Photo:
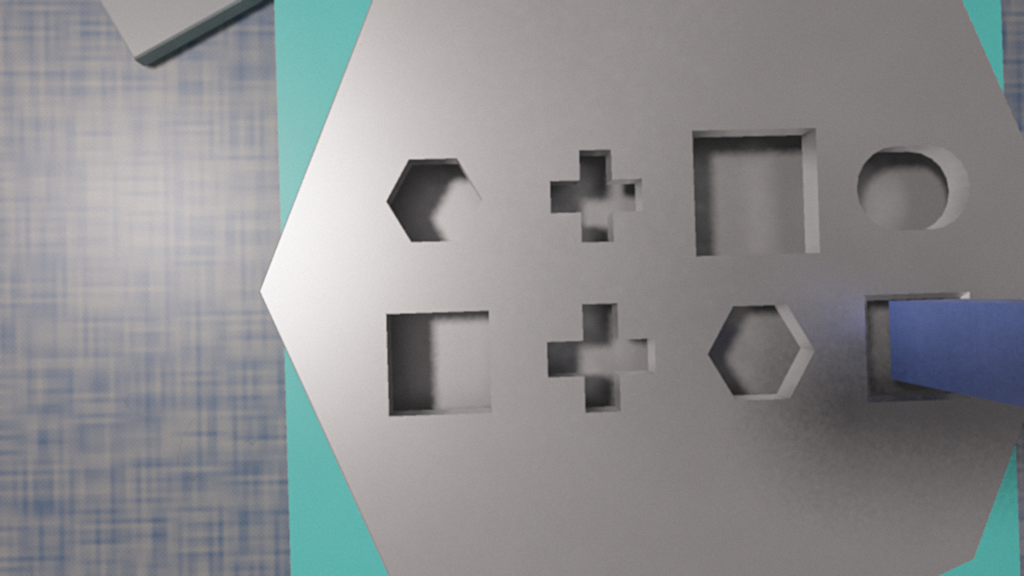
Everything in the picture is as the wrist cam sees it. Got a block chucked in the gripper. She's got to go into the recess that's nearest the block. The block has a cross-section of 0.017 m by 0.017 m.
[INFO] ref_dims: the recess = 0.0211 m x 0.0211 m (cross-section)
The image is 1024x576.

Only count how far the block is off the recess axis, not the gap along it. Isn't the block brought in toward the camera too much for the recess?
No

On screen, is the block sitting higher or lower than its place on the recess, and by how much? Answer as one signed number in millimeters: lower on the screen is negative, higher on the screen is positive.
+2.1 mm
